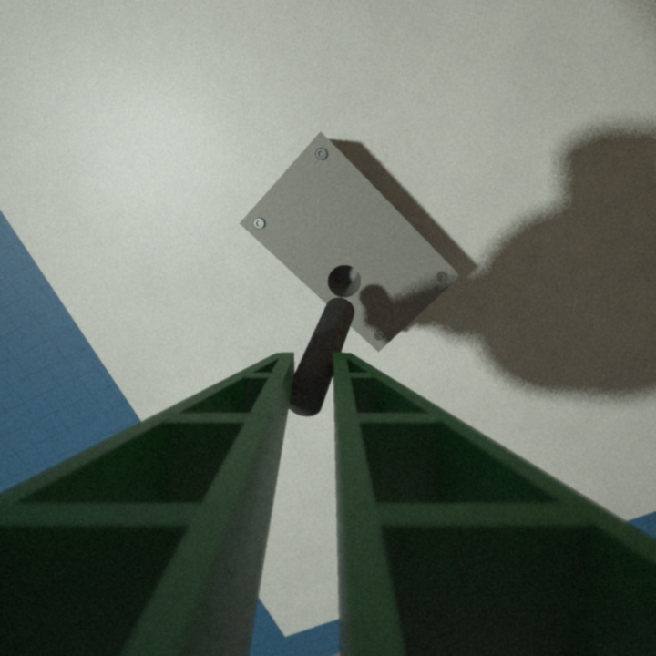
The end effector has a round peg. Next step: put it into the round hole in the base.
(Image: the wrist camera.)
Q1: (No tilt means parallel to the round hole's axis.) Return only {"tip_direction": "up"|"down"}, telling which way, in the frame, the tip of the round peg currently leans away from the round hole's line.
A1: {"tip_direction": "up"}

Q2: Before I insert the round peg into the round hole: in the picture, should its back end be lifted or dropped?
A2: Lifted

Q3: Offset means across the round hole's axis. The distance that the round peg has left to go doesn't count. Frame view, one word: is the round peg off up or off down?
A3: down

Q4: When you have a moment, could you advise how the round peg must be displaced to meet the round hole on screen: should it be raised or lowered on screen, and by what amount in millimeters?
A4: Raised, 3 mm

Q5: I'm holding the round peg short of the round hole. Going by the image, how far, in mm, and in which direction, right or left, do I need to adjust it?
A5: 2 mm, right

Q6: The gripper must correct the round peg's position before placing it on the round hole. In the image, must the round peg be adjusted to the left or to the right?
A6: To the right

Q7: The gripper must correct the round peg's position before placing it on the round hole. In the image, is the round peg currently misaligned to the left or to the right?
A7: To the left

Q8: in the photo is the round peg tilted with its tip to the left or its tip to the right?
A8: right

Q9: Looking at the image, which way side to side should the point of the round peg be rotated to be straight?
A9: Left
